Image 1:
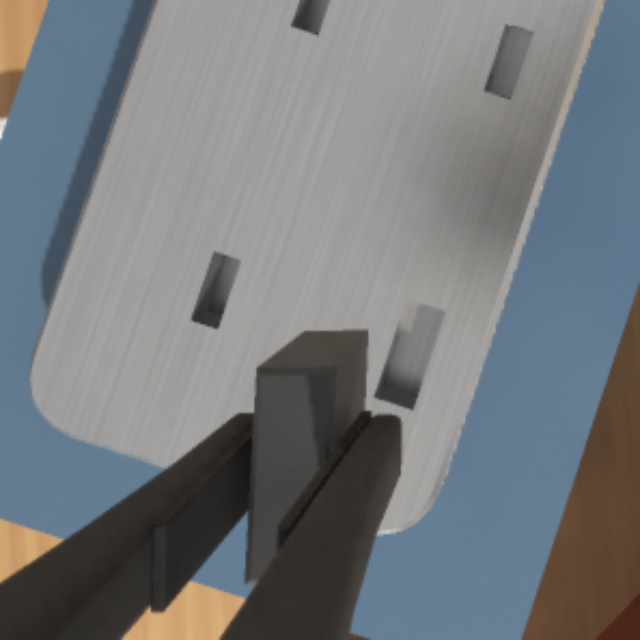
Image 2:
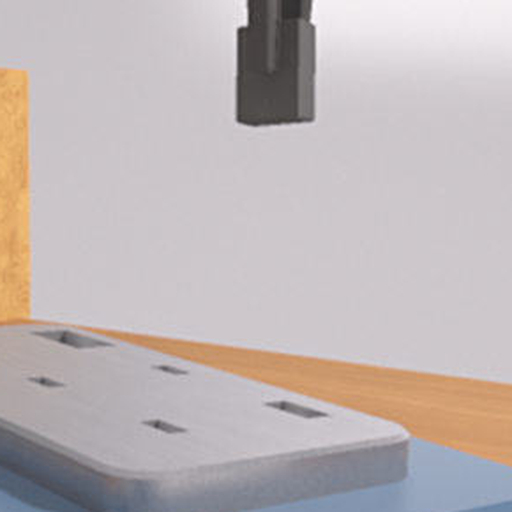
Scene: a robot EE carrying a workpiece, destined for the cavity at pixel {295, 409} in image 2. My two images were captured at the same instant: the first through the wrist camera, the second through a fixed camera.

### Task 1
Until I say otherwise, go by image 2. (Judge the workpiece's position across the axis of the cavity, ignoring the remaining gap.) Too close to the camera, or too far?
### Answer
Too far.
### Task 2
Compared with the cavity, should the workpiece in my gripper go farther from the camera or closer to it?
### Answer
It should go closer to the camera.
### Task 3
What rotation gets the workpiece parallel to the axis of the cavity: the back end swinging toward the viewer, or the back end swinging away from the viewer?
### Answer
toward
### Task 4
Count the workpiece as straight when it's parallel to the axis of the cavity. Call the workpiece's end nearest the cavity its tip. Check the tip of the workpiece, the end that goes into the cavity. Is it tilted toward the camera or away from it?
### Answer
Toward the camera
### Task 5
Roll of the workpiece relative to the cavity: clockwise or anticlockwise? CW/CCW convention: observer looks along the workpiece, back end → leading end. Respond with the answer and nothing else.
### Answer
anticlockwise
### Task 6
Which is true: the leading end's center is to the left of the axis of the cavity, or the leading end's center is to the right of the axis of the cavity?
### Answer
left
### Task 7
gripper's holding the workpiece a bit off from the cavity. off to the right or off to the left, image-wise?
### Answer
to the left
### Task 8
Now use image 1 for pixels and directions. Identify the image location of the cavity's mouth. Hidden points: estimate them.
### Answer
(410, 354)
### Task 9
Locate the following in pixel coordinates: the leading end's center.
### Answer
(333, 413)
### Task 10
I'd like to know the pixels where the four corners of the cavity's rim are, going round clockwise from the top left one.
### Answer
(406, 298), (446, 311), (413, 410), (373, 397)
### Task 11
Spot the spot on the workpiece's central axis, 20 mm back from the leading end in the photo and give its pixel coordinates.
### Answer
(297, 464)
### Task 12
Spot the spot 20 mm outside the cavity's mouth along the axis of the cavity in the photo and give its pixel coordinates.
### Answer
(385, 389)
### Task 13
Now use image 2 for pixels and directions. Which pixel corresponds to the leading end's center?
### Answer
(275, 123)
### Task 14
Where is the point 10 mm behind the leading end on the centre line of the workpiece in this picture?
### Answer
(275, 81)
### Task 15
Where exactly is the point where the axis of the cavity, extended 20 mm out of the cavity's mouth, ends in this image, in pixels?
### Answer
(298, 328)
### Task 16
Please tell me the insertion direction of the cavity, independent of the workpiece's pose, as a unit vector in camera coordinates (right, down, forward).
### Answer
[-0.05, 0.97, 0.22]
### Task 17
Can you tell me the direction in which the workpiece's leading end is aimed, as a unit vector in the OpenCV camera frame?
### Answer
[-0.02, 1.00, 0.07]
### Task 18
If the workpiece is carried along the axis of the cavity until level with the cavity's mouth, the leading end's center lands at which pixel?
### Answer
(266, 398)
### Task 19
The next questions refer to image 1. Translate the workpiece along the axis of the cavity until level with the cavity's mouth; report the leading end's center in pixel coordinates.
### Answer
(438, 286)
